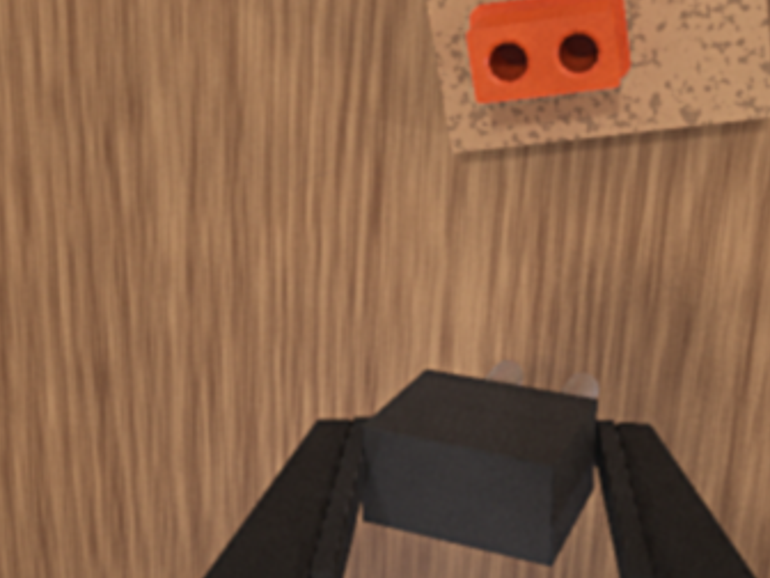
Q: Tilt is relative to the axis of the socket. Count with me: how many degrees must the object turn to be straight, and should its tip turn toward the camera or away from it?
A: 2 degrees, toward the camera.
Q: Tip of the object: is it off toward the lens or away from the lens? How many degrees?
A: Away from the lens, 2°
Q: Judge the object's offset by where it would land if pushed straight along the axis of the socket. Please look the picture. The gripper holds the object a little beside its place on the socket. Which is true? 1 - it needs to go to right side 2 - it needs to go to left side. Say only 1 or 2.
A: 2
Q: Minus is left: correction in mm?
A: -11.6 mm
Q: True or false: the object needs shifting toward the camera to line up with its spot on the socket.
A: True
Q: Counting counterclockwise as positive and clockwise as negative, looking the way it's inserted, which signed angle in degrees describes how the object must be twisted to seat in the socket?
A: 8°
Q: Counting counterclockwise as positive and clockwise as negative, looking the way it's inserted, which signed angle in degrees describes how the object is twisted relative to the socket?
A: -8°
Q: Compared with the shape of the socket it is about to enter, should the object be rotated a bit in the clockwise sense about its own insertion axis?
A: No
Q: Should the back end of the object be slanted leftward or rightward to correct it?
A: It should be slanted rightward.
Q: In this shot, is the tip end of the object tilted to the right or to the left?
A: It's tilted to the right.
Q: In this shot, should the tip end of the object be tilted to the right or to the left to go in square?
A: It should be tilted to the left.
